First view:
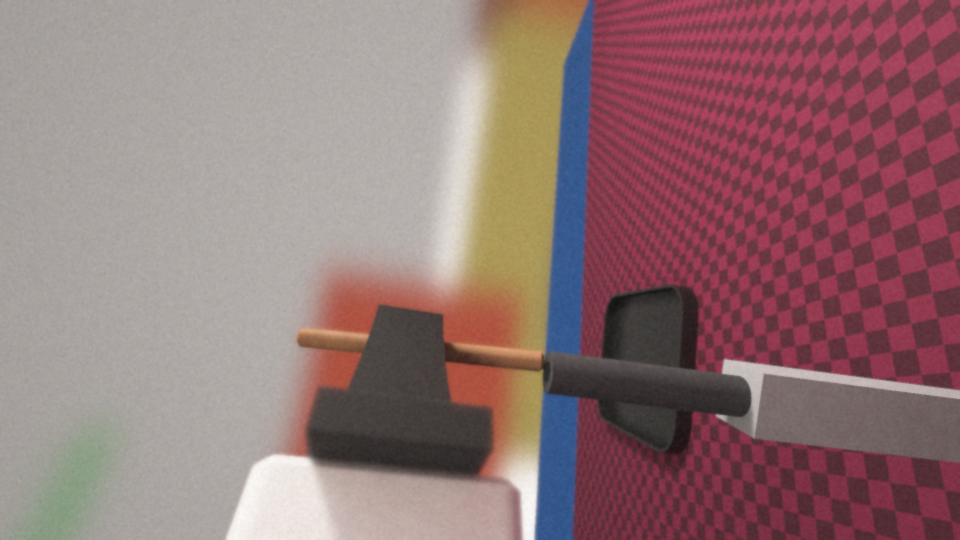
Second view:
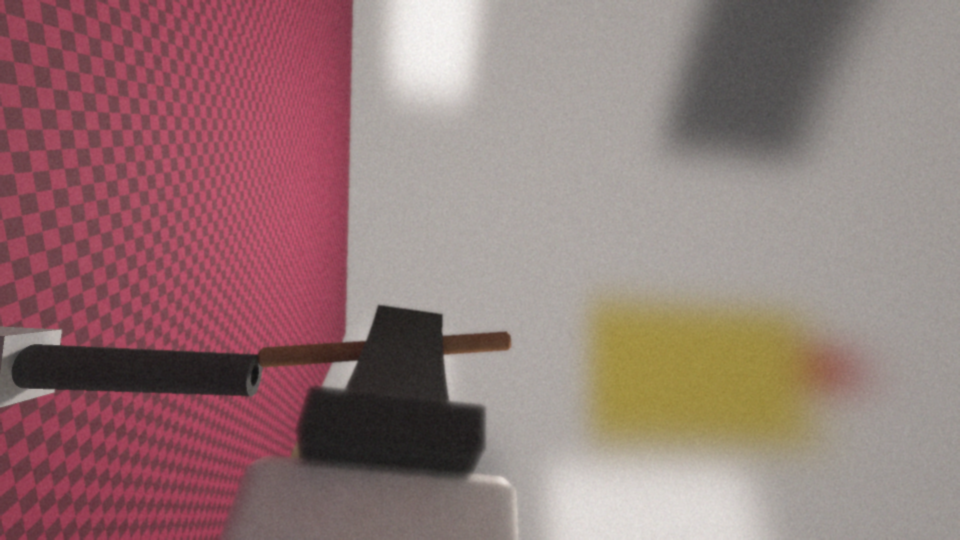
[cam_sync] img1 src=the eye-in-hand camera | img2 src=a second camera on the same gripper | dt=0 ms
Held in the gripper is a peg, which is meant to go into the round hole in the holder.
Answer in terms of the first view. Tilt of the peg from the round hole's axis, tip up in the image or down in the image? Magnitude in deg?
1.3° up
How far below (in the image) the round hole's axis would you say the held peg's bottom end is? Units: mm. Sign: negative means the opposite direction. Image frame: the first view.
-2
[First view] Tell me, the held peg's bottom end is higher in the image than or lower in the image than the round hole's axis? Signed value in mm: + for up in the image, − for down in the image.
2
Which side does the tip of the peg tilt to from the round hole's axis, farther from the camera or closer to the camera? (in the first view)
Closer
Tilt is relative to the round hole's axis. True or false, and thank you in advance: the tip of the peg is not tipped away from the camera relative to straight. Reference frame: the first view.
True
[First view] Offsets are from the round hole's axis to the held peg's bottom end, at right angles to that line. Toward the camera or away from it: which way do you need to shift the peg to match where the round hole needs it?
Toward
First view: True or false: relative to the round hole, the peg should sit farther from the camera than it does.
False
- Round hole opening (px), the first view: [547, 372]
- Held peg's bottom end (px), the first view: [543, 362]
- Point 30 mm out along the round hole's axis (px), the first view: [422, 356]
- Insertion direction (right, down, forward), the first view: [0.99, 0.14, 0.08]
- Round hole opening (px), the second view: [254, 375]
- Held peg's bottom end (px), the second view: [260, 357]
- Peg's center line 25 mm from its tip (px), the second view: [363, 350]
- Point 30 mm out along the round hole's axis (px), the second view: [381, 380]
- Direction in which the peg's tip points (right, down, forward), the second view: [-1.00, 0.05, -0.08]
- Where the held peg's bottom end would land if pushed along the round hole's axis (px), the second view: [258, 357]
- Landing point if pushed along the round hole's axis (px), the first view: [544, 362]
